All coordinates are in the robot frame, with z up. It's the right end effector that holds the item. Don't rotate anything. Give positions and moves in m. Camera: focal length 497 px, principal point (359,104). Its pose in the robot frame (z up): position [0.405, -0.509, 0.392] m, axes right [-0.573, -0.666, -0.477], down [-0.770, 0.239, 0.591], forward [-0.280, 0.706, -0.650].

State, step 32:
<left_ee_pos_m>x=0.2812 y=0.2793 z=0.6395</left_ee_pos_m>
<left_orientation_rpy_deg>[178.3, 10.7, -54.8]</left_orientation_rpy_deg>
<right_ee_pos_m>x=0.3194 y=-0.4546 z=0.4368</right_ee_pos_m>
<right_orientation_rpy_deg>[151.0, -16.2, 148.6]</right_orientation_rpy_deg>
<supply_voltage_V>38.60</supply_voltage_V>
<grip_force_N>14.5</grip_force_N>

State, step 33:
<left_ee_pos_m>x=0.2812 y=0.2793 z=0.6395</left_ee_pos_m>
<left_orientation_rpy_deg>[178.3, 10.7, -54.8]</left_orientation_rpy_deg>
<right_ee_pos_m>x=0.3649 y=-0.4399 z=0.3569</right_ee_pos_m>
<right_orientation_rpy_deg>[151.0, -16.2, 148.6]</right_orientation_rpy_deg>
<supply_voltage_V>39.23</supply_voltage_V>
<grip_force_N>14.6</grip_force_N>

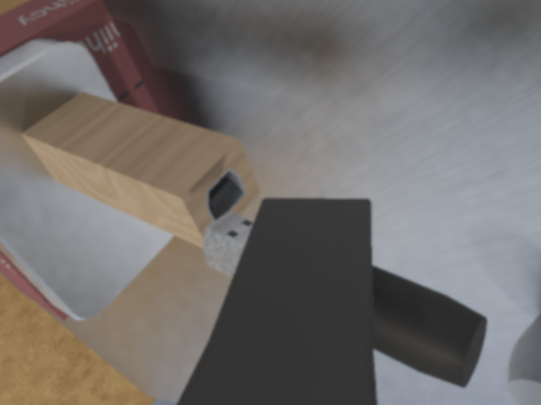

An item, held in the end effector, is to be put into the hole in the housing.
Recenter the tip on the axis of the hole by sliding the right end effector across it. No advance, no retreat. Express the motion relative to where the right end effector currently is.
x=-0.0005 y=0.0003 z=-0.0083
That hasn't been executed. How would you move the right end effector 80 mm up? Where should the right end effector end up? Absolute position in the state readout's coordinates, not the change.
x=0.3649 y=-0.4399 z=0.4369
